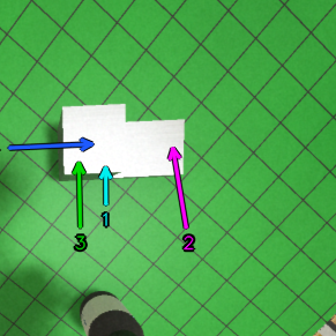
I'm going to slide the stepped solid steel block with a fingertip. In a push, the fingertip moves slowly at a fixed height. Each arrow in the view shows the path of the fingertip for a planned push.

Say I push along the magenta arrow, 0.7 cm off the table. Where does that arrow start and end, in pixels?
From (186, 227) to (173, 148)

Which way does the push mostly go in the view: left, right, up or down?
up

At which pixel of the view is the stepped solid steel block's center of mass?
(104, 149)

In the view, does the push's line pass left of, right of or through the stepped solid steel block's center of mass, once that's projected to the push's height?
Right of it

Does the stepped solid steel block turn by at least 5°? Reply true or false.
true
